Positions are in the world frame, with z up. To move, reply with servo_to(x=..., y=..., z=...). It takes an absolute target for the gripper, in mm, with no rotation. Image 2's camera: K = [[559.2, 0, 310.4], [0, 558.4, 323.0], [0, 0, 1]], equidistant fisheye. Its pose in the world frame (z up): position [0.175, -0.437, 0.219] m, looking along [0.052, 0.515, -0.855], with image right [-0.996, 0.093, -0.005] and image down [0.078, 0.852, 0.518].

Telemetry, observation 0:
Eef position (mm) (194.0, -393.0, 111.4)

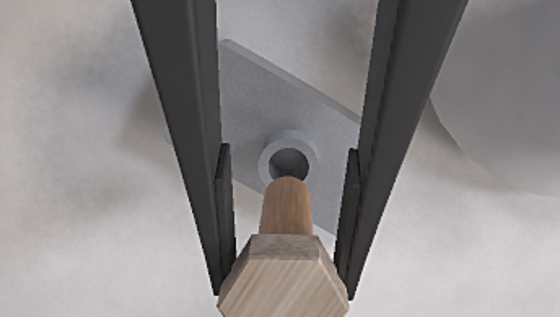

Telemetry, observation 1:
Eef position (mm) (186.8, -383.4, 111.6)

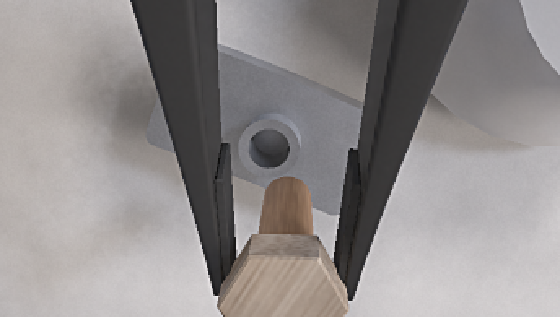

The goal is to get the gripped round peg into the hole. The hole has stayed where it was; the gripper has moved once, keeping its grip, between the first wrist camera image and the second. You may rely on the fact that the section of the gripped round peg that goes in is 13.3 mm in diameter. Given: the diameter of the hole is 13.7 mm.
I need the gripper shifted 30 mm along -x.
servo_to(x=156.8, y=-383.4, z=111.6)

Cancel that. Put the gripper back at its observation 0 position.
servo_to(x=194.0, y=-393.0, z=111.4)
